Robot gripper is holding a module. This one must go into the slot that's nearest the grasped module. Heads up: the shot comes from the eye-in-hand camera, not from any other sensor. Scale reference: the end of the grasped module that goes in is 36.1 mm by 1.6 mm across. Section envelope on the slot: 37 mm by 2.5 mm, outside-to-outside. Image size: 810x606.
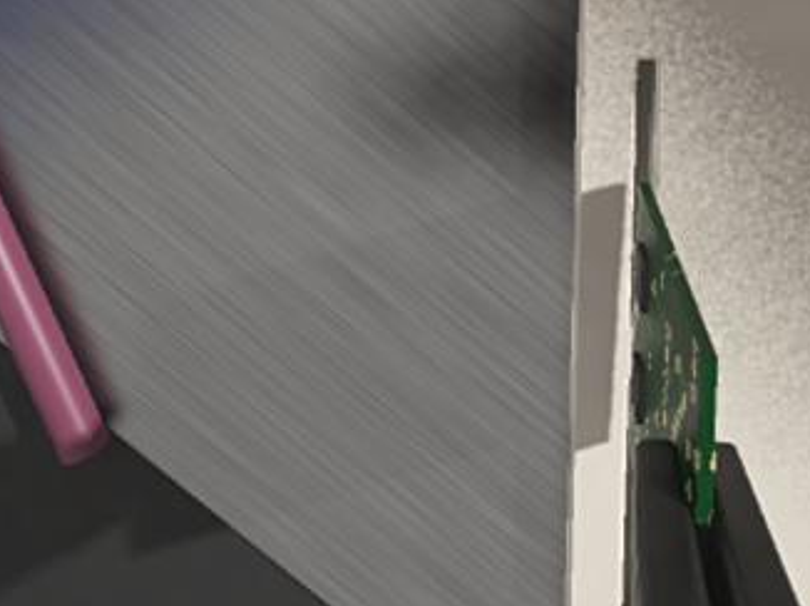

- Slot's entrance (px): (643, 196)
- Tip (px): (638, 315)
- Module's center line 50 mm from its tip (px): (694, 521)
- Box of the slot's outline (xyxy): [630, 60, 656, 328]
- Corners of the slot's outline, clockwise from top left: (637, 60), (656, 60), (648, 328), (630, 328)
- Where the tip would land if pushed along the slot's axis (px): (636, 306)
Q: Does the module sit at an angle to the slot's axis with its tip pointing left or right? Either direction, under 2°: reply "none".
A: none
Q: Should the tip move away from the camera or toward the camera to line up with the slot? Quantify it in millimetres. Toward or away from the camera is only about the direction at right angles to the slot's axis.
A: Toward, 14.7 mm
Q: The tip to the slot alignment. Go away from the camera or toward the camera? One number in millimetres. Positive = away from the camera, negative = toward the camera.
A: -14.7
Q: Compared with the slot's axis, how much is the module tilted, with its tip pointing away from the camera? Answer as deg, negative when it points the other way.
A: +1.2
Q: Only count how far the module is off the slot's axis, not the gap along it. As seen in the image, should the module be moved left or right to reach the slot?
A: Right
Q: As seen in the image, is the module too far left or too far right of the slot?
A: Too far left
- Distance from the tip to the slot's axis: 15.4 mm
